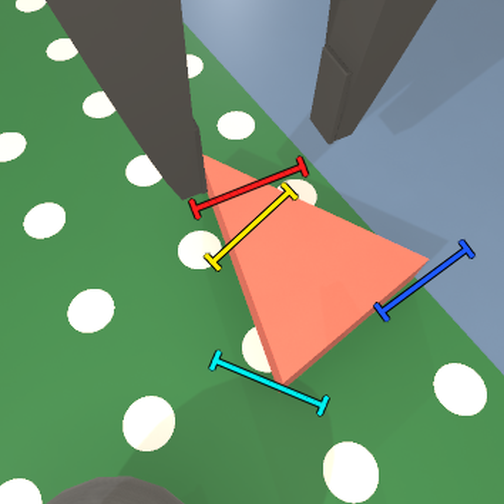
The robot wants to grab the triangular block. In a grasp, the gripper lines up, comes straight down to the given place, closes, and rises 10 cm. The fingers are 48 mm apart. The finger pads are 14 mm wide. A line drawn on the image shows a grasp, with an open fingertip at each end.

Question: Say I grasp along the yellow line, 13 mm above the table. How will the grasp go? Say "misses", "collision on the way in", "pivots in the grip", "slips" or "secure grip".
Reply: secure grip
